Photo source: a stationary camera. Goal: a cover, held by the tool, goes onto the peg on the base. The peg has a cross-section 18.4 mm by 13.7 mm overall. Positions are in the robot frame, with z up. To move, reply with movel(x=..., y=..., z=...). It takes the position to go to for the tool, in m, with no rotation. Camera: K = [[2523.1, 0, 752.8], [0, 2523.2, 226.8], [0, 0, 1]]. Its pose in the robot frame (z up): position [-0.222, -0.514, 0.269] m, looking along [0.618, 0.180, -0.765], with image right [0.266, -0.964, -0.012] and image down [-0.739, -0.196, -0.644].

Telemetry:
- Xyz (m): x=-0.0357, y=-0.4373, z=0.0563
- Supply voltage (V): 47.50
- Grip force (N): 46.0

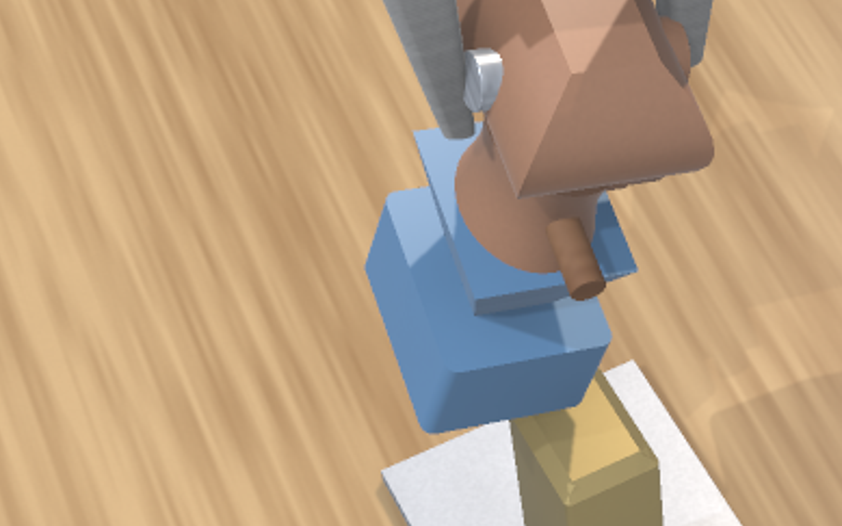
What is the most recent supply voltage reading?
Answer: 47.50 V
